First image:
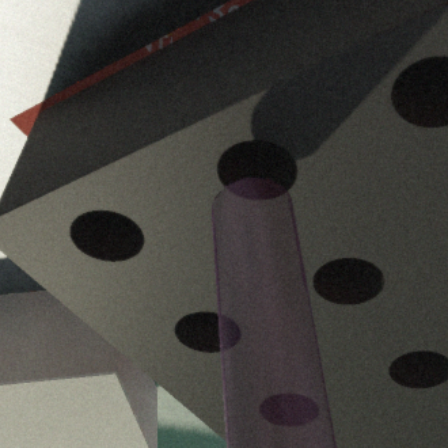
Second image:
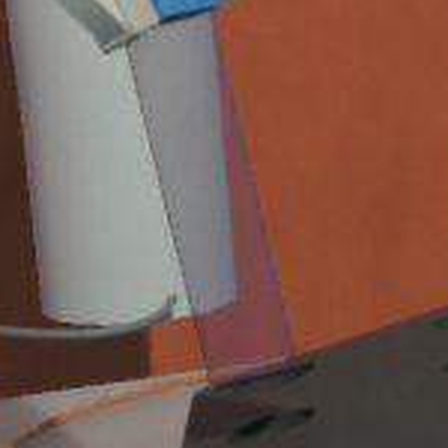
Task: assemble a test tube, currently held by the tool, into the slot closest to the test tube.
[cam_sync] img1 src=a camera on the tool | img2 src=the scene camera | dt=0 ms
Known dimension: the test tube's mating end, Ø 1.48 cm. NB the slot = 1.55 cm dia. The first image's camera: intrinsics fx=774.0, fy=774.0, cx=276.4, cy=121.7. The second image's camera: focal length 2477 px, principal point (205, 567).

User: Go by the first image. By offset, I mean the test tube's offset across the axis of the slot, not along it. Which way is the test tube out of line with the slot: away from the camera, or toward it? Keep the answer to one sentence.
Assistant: It is out of line away from the camera.

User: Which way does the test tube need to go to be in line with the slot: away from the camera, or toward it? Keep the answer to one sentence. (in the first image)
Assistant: It needs to go toward the camera.

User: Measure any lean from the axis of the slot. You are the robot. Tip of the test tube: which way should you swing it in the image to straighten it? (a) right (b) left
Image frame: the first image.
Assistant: a
